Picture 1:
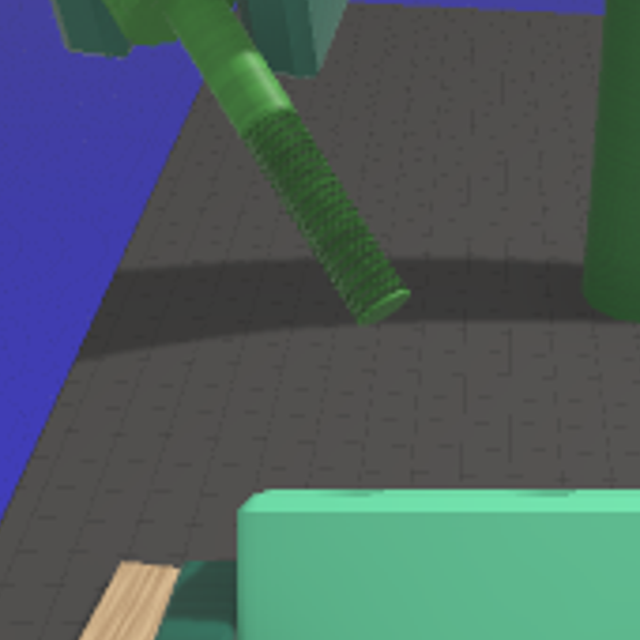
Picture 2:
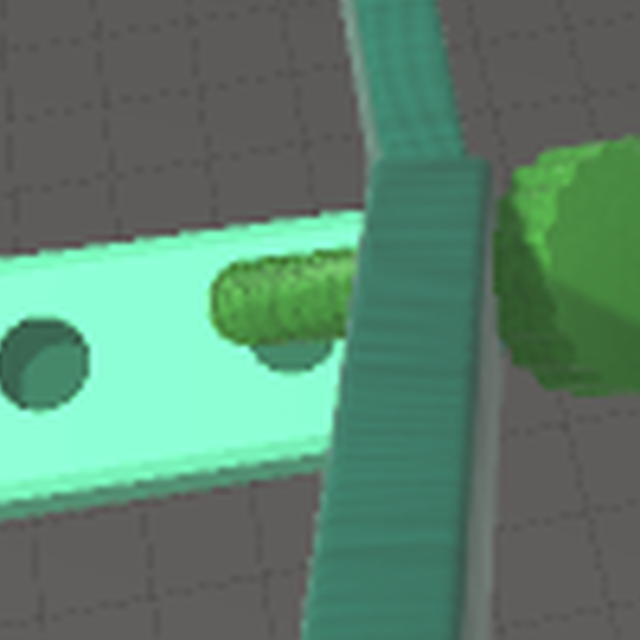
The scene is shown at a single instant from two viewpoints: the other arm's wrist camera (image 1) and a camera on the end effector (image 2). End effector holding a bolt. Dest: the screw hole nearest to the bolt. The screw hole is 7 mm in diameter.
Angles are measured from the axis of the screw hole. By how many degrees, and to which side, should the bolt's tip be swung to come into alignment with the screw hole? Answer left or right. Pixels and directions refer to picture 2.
33 degrees, right

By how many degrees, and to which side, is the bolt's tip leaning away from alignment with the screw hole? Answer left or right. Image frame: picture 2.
33 degrees, left

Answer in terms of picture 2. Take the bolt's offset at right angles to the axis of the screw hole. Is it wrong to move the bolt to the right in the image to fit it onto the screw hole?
No

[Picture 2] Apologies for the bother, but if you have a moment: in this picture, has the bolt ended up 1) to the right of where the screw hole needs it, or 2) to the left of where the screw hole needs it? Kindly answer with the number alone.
2

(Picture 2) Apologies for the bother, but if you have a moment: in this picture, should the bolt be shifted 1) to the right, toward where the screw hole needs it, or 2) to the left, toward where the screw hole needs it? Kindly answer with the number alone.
1
